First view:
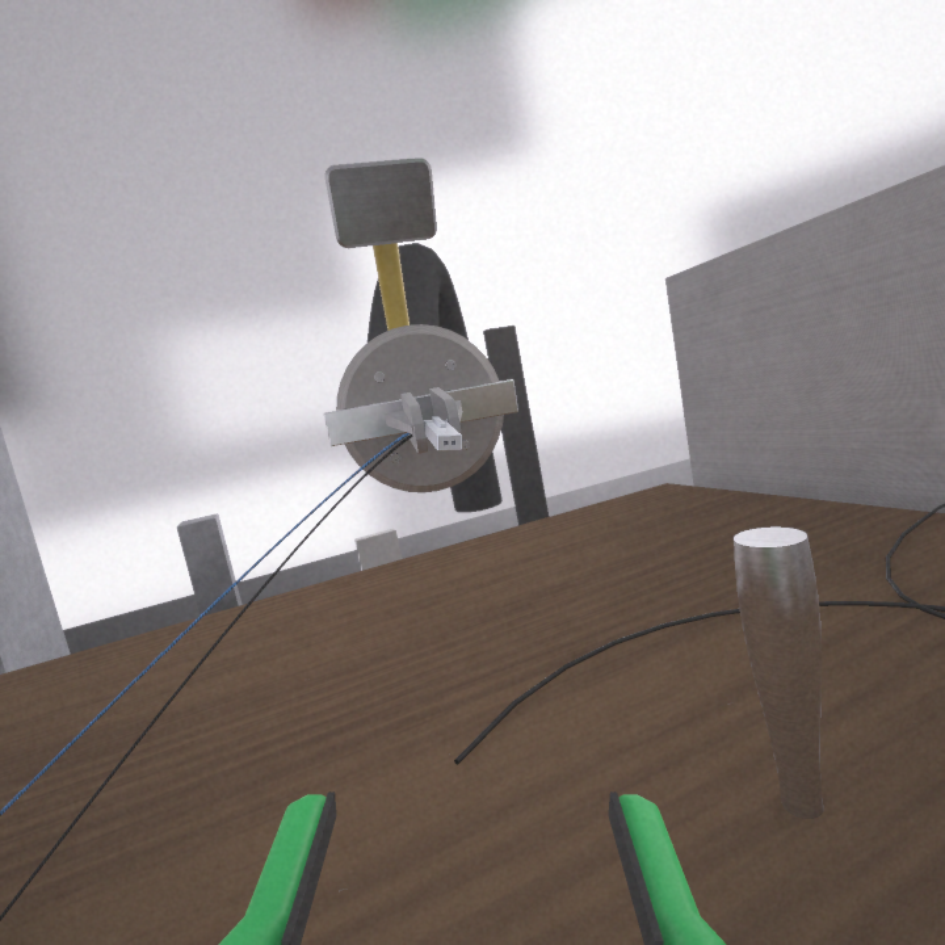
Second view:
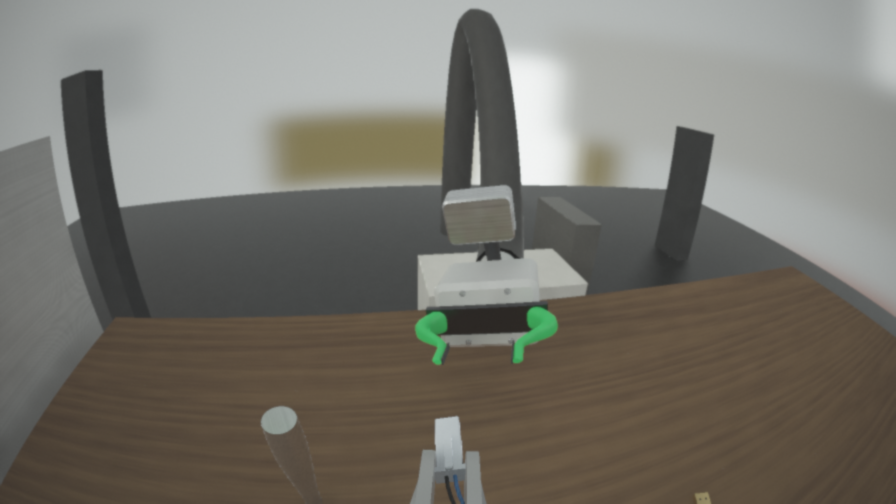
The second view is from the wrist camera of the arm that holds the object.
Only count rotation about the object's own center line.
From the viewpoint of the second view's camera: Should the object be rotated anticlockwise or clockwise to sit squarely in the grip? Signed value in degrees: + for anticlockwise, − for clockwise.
-9
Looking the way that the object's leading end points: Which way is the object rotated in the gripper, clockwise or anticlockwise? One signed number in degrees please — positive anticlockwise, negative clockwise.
9
